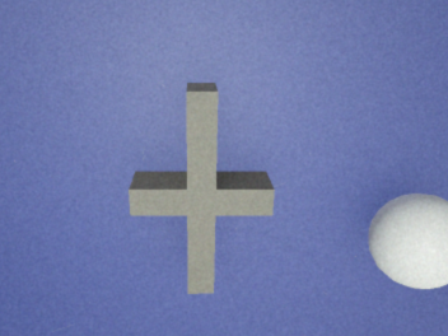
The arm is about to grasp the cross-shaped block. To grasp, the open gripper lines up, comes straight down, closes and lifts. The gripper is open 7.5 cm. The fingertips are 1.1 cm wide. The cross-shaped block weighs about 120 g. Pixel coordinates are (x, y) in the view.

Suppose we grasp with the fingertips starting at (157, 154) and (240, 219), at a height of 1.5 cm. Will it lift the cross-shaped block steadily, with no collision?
Yes.
